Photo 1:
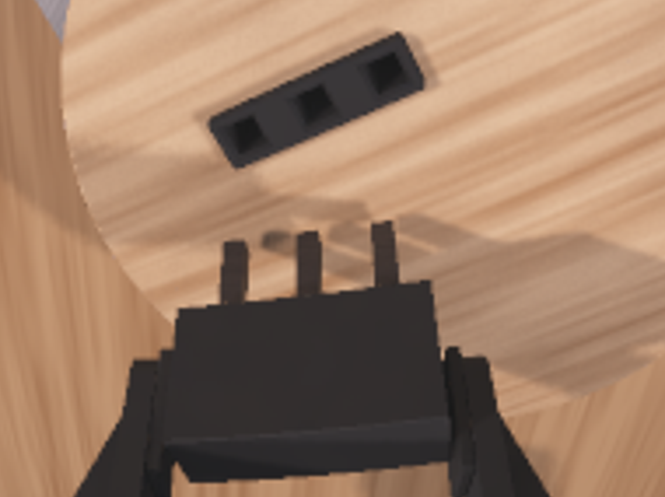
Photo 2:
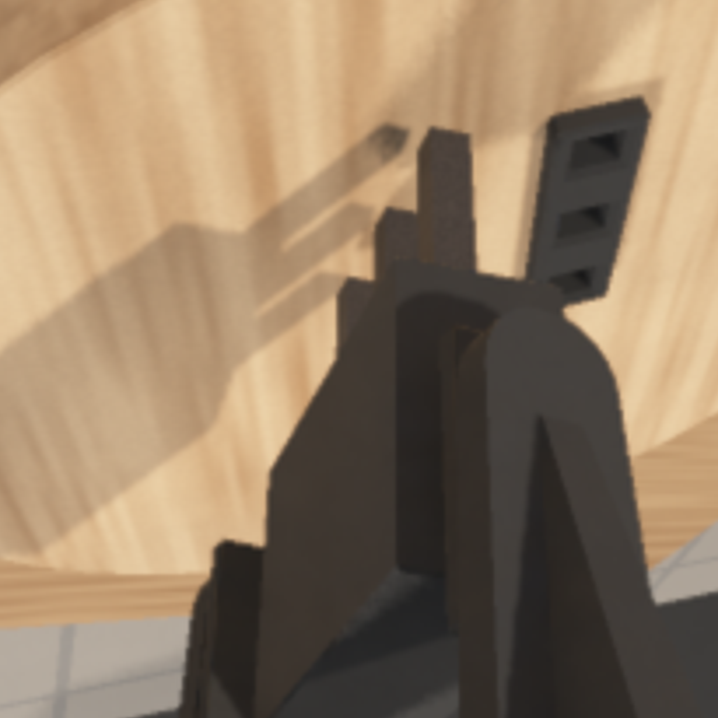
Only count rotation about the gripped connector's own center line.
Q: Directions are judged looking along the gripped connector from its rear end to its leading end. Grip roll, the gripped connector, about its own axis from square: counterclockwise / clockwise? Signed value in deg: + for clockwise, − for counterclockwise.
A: -10
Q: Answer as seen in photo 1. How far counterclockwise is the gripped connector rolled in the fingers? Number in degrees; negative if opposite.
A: 10
